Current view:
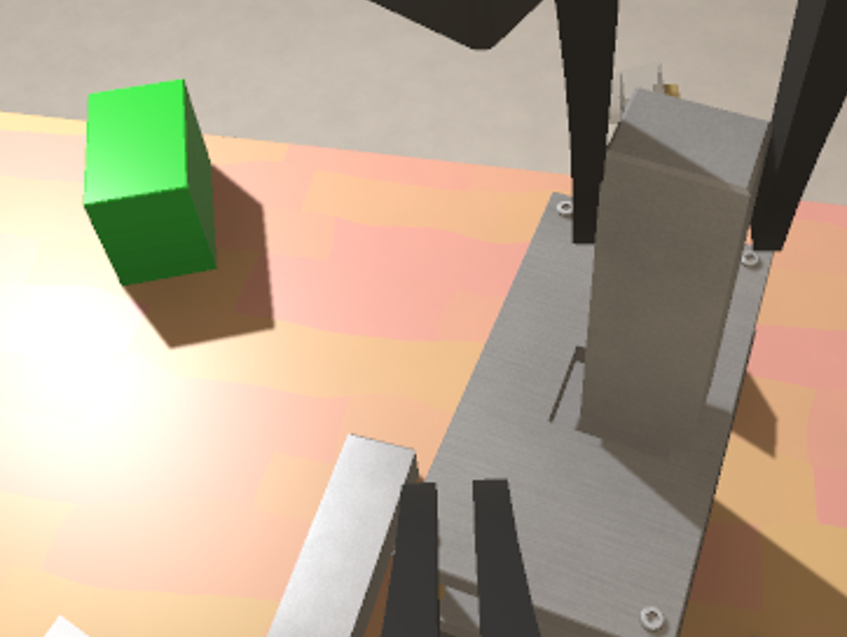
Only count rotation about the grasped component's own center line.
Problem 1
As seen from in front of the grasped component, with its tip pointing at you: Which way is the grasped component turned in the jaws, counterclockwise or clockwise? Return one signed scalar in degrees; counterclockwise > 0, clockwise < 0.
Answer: +18.4
